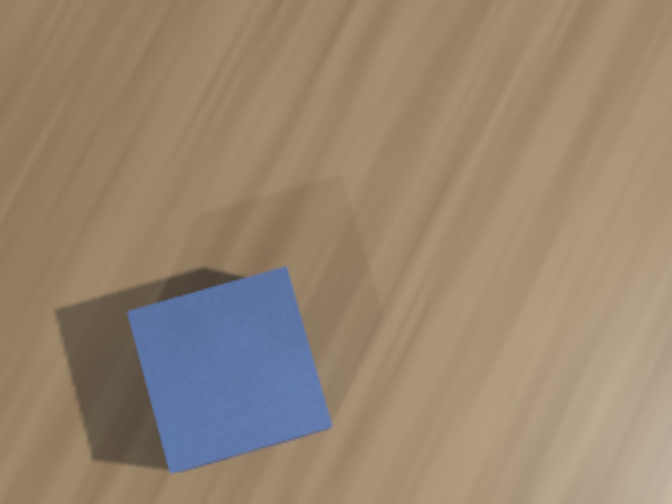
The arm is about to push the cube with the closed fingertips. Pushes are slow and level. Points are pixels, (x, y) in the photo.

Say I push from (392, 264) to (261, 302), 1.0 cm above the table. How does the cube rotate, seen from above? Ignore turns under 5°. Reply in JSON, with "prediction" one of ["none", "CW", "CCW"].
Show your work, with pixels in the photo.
In the photo, it goes mostly left.
The center of mass is at (232, 373).
The push's line passes above the center of mass.
Pushing left, above the center of mass, turns it counterclockwise.
Answer: {"prediction": "CCW"}
